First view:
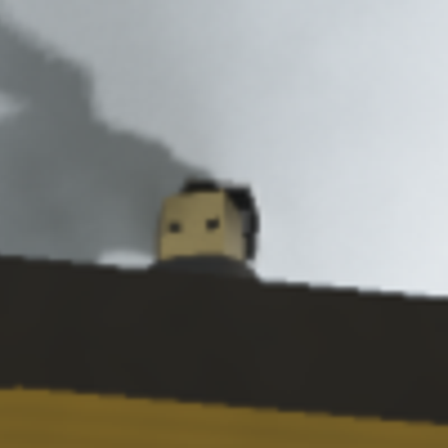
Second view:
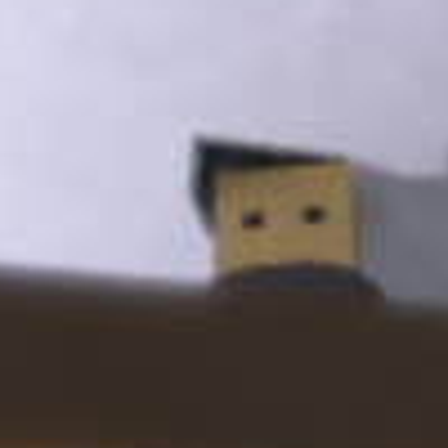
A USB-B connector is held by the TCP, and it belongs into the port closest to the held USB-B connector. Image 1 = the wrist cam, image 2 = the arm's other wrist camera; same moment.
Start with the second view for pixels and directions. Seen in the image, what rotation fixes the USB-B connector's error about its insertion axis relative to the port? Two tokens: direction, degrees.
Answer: clockwise 12
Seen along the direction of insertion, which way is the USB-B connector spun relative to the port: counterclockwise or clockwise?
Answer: It's spun counterclockwise.
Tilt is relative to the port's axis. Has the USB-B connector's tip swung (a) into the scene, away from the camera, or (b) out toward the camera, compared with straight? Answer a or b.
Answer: a
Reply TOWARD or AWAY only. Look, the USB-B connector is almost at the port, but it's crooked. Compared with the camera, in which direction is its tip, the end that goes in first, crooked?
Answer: AWAY
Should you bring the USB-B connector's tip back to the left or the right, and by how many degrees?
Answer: The right, 4°
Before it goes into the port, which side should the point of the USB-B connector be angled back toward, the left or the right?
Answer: It should be angled back toward the right.
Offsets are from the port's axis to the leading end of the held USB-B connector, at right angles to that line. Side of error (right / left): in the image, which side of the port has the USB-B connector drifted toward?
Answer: Right
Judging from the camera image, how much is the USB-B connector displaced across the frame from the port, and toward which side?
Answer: 1.8 mm toward the right
